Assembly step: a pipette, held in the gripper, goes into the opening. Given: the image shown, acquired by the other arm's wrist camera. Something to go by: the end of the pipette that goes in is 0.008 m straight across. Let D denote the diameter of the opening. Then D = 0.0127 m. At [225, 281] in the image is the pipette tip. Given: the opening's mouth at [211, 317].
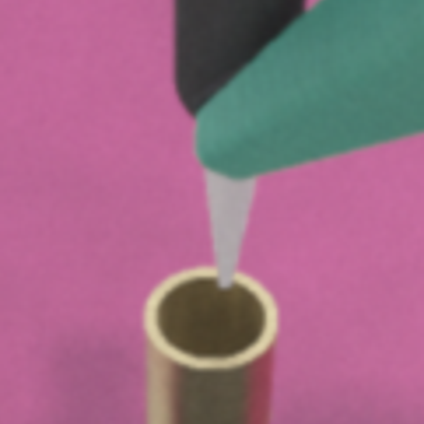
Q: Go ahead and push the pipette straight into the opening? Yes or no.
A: No. Swing the pipette's tail end 18.5 degrees away from the viewer, pivoting on its tip. Shift the pipette 4.0 mm toward the viewer. Then slide it straight in.
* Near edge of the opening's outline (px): [209, 359]
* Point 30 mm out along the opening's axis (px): [218, 109]
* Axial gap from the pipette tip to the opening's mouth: 1.7 mm
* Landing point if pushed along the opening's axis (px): [225, 292]
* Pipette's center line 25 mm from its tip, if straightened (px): [232, 108]
